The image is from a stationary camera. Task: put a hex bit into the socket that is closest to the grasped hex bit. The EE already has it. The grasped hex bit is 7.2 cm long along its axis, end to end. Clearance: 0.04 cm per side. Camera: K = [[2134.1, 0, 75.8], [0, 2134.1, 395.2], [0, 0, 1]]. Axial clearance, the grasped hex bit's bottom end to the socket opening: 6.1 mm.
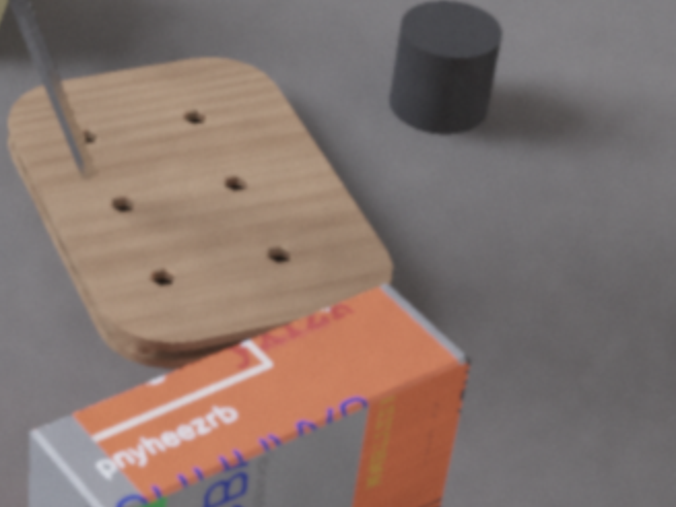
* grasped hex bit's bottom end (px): (89, 174)
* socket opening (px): (123, 203)
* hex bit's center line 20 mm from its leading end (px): (54, 87)
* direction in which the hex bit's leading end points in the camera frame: [0.29, 0.62, 0.73]
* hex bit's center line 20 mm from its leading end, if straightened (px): (93, 75)
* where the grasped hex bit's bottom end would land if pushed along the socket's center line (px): (88, 203)
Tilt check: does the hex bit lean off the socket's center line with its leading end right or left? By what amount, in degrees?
18 deg right
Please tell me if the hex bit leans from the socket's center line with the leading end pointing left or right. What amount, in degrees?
18 deg right
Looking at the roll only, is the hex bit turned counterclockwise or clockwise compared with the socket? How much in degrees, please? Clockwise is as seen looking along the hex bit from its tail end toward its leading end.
Unclear from this view: probably between 2 deg clockwise and 39 deg counterclockwise. A closer look or another angle would help.
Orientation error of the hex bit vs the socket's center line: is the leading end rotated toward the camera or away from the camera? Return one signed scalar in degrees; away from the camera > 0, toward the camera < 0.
+7
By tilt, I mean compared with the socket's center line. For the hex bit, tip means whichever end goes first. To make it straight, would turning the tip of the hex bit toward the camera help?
Yes
